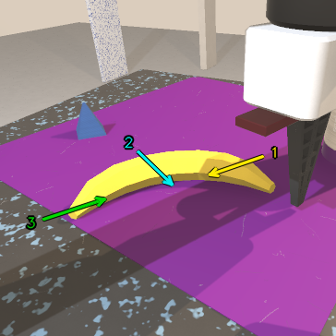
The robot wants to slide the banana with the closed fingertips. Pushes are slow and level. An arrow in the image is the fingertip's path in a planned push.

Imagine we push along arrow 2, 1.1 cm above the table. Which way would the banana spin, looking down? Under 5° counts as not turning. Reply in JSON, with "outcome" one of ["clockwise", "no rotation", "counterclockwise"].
{"outcome": "counterclockwise"}
